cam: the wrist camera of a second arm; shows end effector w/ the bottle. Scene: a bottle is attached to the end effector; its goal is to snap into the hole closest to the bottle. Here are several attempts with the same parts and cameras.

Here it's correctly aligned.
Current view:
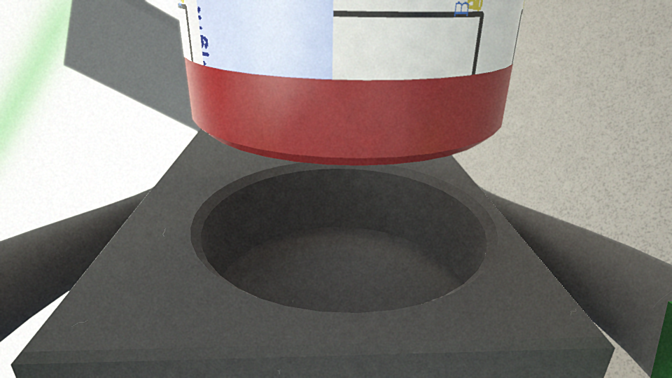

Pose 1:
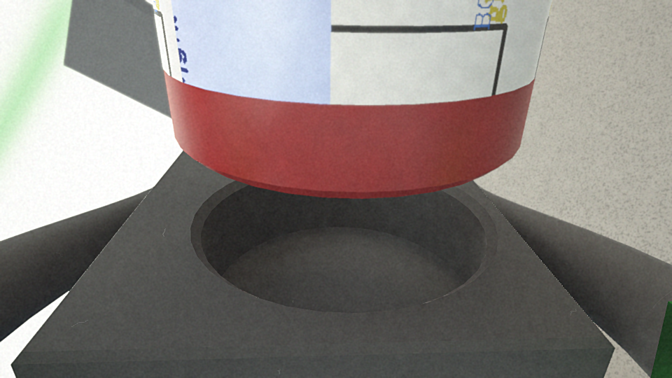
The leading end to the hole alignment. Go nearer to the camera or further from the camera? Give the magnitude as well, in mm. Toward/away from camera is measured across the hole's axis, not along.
further, 9.7 mm
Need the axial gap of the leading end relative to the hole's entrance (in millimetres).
24.2 mm

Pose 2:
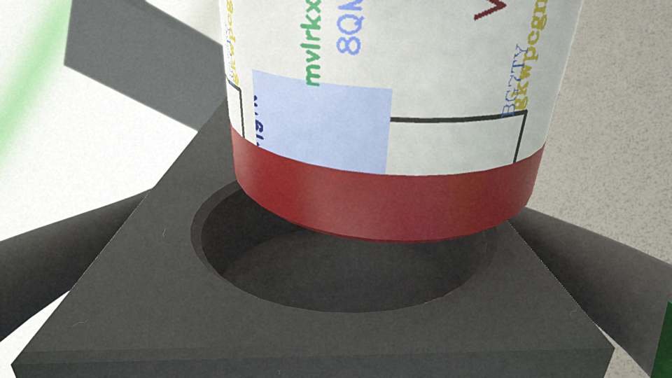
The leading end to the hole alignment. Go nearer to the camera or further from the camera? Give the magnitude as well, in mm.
further, 0.8 mm
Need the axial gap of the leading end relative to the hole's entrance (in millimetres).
12.4 mm

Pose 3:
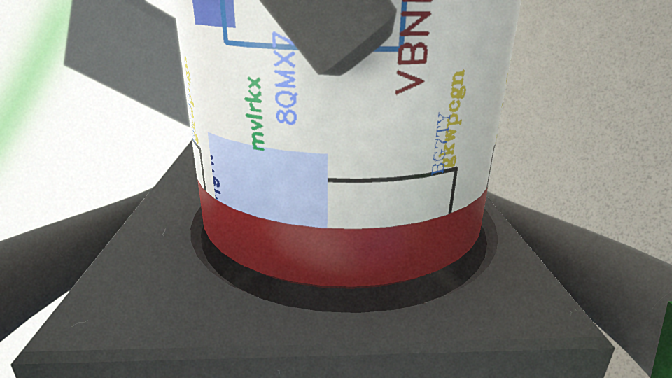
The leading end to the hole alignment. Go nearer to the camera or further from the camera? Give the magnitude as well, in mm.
0.0 mm
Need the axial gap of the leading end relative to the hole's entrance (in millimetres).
0.7 mm

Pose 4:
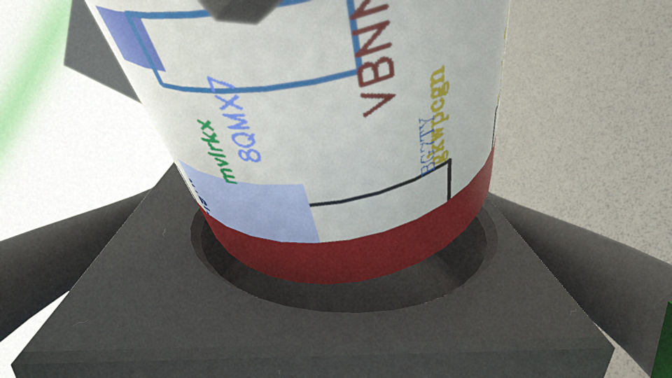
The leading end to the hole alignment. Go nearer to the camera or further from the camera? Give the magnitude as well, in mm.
0.0 mm
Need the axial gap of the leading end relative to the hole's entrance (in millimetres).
10.9 mm

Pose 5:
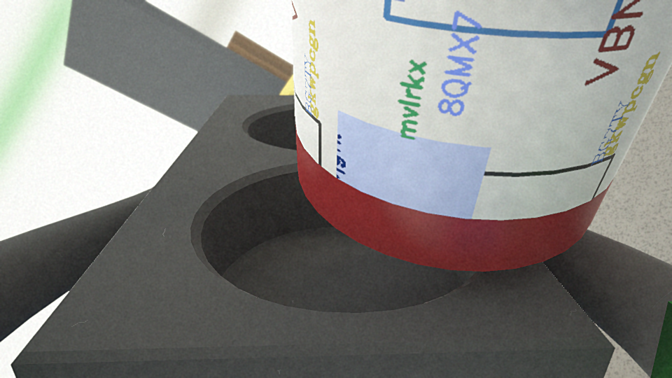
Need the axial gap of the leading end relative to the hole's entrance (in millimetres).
11.4 mm

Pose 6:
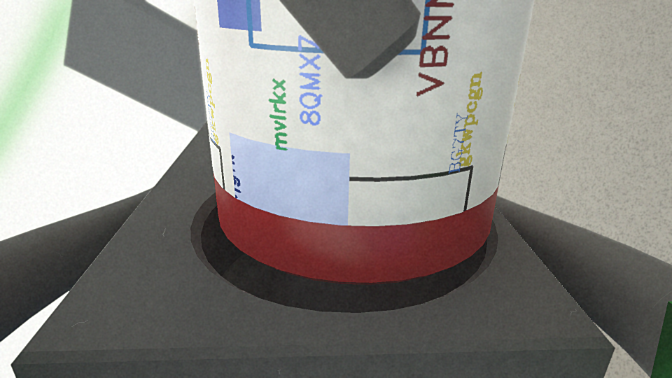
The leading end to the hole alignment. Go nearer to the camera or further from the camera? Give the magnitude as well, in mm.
nearer, 2.0 mm
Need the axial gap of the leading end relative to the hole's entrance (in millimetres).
0.2 mm

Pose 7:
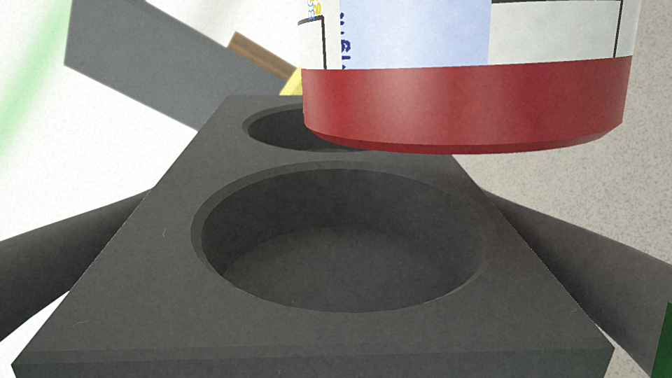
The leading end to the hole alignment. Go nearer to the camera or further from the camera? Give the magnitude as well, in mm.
nearer, 4.0 mm
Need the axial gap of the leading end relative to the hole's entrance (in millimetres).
22.5 mm
